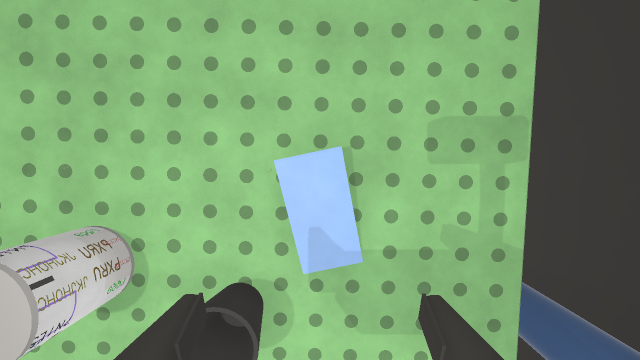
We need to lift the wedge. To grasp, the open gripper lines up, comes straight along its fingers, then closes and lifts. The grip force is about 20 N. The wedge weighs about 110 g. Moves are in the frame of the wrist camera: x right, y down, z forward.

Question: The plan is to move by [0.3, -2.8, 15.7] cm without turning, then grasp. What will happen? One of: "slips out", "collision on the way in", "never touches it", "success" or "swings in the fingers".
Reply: success

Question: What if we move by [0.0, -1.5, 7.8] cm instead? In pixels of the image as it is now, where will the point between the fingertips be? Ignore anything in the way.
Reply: [315, 237]

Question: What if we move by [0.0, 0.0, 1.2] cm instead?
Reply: [312, 294]
